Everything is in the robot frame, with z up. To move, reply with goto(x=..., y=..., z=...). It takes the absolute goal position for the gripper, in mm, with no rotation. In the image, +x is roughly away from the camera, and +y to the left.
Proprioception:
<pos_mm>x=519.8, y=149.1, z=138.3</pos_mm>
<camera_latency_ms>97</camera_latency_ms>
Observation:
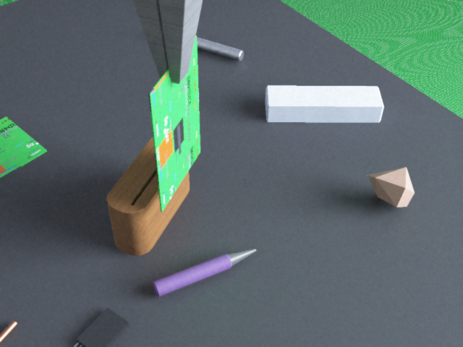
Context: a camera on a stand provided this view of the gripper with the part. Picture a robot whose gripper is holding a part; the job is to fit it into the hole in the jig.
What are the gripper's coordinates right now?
x=519.8, y=149.1, z=138.3

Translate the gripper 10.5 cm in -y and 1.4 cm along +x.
goto(x=533.8, y=44.1, z=138.3)
